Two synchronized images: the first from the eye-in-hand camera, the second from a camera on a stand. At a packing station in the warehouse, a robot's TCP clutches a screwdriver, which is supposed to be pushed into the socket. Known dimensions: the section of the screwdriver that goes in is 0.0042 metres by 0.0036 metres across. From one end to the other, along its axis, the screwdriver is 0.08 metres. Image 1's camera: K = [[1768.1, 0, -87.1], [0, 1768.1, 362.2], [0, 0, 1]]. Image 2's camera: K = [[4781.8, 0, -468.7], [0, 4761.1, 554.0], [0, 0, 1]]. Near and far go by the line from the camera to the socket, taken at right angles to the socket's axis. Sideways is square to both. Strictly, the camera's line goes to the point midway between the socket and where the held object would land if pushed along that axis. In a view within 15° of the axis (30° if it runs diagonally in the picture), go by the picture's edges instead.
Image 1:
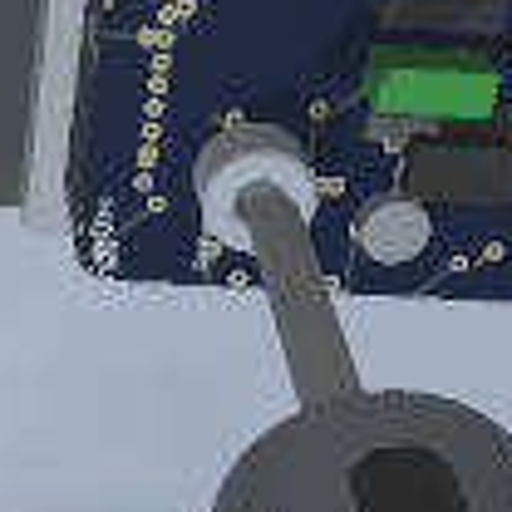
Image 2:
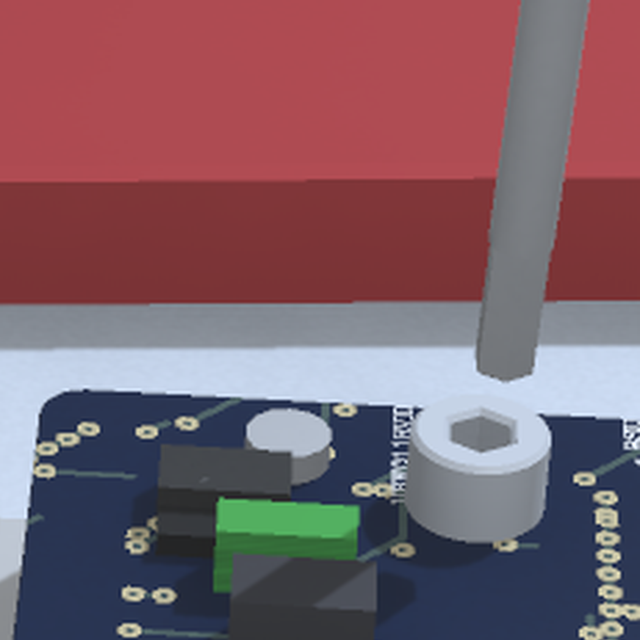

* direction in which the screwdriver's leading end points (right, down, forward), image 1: [0.03, -0.52, 0.86]
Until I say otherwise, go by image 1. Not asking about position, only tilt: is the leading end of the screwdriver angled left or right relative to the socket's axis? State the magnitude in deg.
right, 1 degree
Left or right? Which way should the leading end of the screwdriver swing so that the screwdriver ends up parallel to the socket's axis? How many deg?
left, 1 degree
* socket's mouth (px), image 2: [481, 429]
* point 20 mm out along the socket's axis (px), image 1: [307, 330]
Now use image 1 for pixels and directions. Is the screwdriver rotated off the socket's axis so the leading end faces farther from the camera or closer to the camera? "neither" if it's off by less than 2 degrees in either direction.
neither
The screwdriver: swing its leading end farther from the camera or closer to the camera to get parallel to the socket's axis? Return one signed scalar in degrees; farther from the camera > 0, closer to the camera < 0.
-1
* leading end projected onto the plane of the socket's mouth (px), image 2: [494, 454]
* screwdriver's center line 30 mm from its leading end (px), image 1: [339, 424]
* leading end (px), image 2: [503, 367]
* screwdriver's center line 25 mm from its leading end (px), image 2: [549, 42]
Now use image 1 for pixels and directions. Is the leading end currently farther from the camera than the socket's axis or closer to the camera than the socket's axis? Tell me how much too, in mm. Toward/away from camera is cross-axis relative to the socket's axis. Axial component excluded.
closer, 3 mm
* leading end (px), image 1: [271, 212]
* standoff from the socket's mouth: 7 mm
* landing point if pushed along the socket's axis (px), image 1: [256, 172]
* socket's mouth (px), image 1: [261, 204]
